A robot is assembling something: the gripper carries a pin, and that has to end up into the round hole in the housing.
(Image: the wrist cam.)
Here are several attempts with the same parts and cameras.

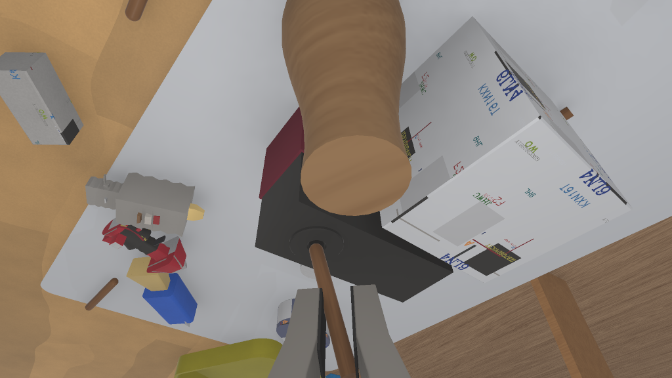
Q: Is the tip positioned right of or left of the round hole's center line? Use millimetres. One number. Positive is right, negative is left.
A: -1
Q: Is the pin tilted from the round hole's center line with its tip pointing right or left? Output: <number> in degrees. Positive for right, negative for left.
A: -12
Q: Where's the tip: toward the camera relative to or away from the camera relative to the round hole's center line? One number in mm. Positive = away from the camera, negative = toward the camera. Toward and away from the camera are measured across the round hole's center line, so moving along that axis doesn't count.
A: -1
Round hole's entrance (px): (316, 246)
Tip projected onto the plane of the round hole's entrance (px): (314, 244)
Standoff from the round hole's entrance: 0 mm

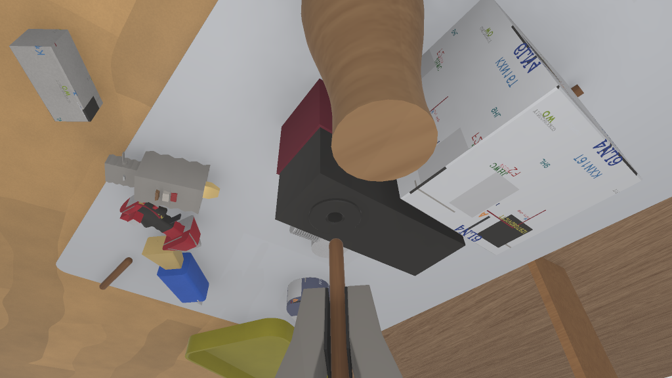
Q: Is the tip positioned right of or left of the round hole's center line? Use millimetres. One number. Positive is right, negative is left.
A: 0
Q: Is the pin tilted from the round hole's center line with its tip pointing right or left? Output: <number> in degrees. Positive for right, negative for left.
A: 0
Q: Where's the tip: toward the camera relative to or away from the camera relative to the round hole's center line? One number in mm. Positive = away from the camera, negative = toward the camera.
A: 0
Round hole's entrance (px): (335, 218)
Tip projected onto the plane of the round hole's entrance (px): (335, 218)
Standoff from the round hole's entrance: 10 mm

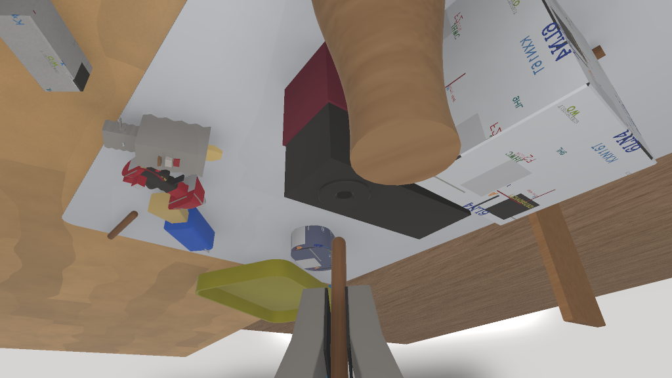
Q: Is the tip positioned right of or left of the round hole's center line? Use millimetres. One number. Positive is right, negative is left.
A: -3
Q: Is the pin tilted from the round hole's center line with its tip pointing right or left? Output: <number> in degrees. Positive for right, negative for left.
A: 2
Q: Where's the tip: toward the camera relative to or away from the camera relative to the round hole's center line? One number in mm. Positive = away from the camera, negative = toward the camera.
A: 1
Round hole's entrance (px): (344, 196)
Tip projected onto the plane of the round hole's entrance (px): (336, 198)
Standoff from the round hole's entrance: 18 mm

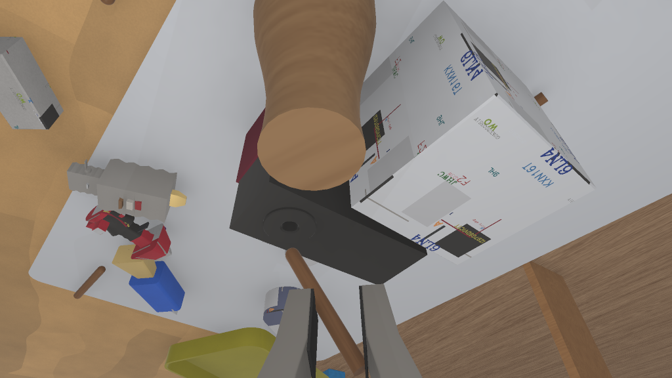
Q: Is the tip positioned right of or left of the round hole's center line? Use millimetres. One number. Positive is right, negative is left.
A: 1
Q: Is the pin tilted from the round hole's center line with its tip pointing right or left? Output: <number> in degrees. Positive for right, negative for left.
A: -27
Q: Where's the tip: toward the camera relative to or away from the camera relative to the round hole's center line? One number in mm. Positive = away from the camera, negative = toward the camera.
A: 1
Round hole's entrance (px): (289, 227)
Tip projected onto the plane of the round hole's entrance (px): (290, 229)
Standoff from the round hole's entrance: 10 mm

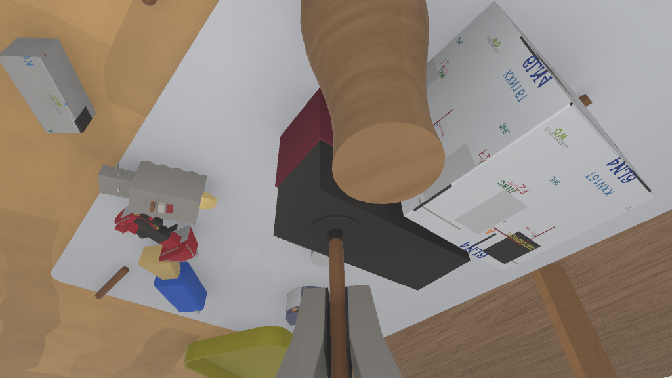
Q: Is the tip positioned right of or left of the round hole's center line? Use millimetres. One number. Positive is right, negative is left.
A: 0
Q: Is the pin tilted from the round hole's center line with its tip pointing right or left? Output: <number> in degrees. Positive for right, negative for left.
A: 0
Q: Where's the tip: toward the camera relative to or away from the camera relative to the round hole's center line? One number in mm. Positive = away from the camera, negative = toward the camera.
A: 0
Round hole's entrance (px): (335, 234)
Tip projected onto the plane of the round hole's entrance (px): (335, 234)
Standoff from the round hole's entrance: 2 mm

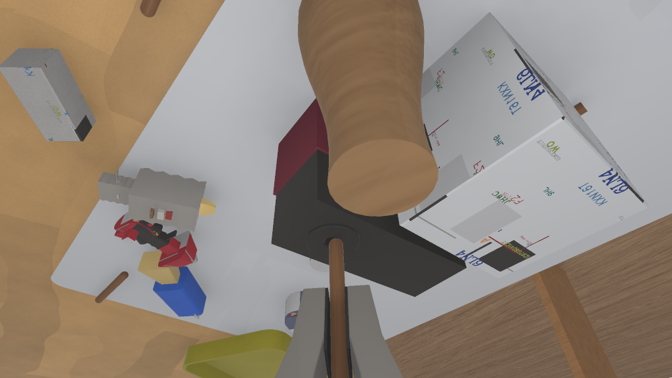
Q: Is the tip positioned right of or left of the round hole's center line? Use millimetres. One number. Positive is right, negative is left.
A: 1
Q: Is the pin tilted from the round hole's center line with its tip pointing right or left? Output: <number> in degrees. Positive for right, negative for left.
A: 0
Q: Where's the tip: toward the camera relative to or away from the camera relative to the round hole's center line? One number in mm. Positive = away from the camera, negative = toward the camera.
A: -4
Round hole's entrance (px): (332, 243)
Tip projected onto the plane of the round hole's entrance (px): (335, 237)
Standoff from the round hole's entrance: 1 mm

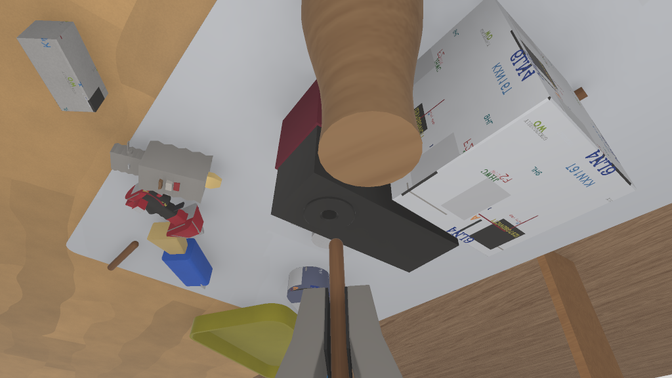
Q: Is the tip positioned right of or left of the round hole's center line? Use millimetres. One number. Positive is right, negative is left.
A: 3
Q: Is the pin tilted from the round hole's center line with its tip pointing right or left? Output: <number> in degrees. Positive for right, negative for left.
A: -2
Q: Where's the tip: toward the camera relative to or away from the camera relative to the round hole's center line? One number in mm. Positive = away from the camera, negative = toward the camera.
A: -2
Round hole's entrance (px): (329, 215)
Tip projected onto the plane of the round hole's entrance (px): (336, 212)
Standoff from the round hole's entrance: 13 mm

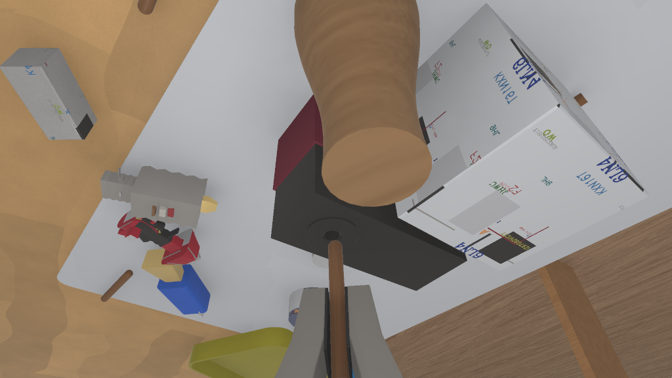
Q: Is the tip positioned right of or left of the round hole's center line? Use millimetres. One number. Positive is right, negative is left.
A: 1
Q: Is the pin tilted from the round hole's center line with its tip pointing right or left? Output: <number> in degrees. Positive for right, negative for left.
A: 0
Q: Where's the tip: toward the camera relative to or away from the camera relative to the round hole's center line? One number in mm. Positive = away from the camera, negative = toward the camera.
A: -1
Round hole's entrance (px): (332, 236)
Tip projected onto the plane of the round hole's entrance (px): (334, 235)
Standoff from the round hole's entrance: 3 mm
